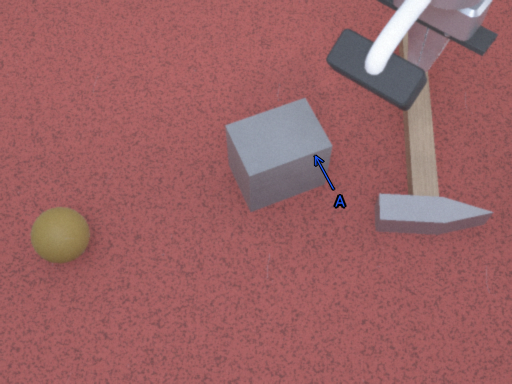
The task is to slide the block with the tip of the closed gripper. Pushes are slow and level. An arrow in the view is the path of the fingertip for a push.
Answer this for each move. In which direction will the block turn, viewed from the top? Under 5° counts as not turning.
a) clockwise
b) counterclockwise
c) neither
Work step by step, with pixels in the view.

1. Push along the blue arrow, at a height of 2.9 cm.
Center of mass: (277, 156)
Path: (333, 189) to (315, 156)
Looking along the push, its line passes 4.0 cm right of the center of mass.
Pushing on the right turns it counterclockwise.
Answer: b
